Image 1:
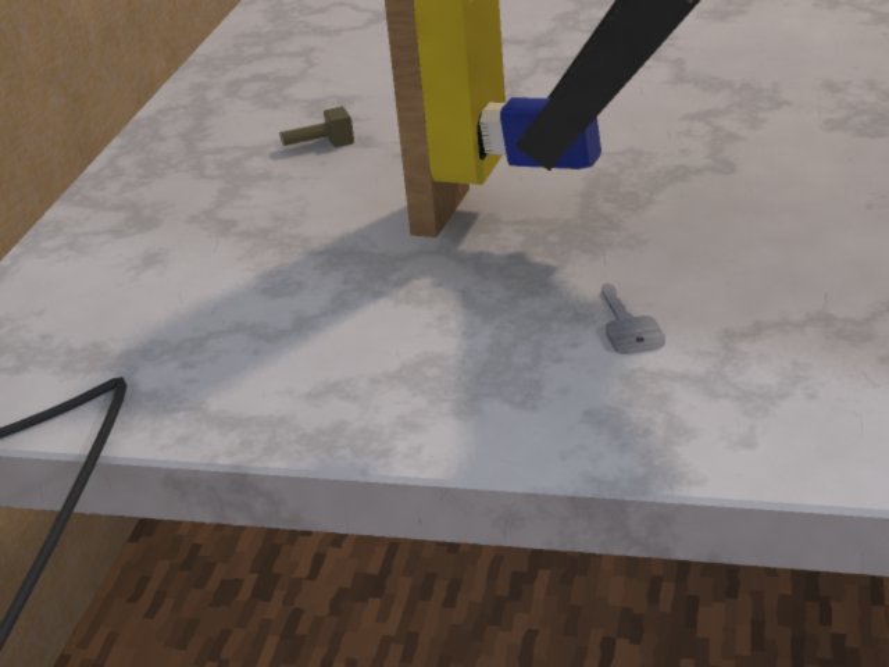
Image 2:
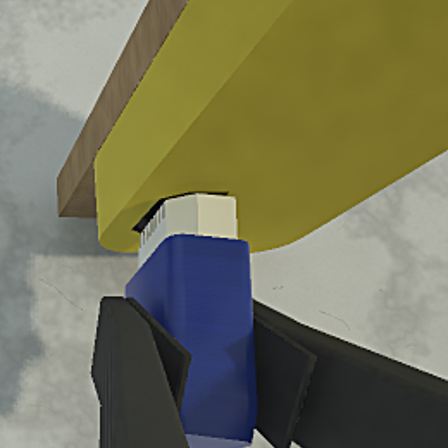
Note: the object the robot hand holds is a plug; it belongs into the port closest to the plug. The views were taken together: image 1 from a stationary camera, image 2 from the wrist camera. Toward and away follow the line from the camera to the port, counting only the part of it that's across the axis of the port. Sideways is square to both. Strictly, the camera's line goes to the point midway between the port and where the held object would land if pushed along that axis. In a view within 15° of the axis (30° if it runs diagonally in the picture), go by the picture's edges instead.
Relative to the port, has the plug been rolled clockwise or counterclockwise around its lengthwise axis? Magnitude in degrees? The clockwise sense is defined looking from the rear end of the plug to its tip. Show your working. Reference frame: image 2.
Across its tip, its midline runs from [151, 218] to [209, 223]
Matched to the port, that would run from [152, 217] to [209, 224]
So it's rolled about 2° counterclockwise
Answer: Counterclockwise, 2°
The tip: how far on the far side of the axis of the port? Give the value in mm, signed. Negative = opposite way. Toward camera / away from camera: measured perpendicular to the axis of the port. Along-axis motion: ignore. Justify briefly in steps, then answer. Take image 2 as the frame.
Image 2: tip at [180, 221], port at [173, 215]
Image 1: tip at [487, 130], port at [482, 136]
Let g be the gap along the axis, d the offset away from image 2's camera, and s the offset to the right in image 2
s ≈ 1.4 mm
In image 2 it looks 1.4 mm out along the axis: 0.92 g + 0.4 d = 1.4
In image 1 it looks -2.8 mm across the axis (down is positive): 0.61 d - 0.8 s = -2.8
Solving: g = 2.7 mm, d = -2.8 mm
Answer: -2.8
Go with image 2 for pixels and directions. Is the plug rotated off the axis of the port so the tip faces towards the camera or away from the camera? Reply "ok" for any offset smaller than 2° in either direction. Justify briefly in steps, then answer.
If it were straight, the plug would be seen about 67° from end-on
It's seen about 60° from end-on
Its rear end leans 67 - 60 = 7° towards the camera, so its tip points away from the camera
Answer: Away
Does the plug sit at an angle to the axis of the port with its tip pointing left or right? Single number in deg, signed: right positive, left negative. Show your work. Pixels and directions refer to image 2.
Tip at [180, 221]
30 mm back along its center line: [182, 348]
If it were straight, that would be at [193, 353]
The difference has a component of 10.5 px left
At about 5.35 px/mm, that's 10.5 / 5.35 = 2.0 mm
Its rear end leans asin(2.0 / 30) = 4° that way, so its tip points right
Answer: 4
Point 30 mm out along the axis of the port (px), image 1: [546, 141]
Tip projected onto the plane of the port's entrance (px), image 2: [179, 209]
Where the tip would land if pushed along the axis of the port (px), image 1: [481, 130]
